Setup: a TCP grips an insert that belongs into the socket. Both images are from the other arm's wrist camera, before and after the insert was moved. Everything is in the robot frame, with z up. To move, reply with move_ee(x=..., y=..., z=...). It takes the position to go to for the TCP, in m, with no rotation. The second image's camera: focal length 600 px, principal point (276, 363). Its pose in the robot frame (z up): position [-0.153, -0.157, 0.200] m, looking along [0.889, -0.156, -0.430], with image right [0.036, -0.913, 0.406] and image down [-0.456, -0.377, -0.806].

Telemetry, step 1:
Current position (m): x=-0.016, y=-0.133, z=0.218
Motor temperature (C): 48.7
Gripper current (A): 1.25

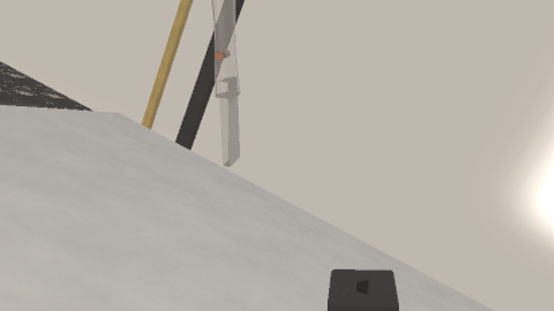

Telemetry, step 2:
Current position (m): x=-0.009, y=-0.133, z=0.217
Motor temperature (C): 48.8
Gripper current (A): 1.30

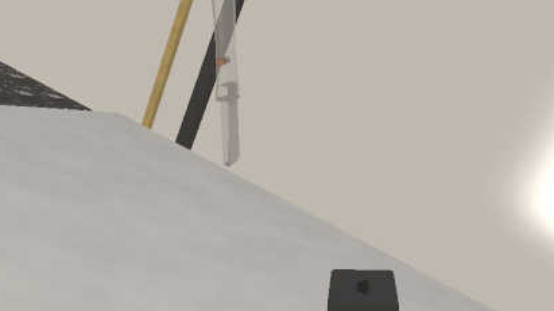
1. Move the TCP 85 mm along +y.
move_ee(x=-0.009, y=-0.048, z=0.217)

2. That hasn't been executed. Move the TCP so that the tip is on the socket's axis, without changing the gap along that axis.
move_ee(x=-0.022, y=-0.161, z=0.230)
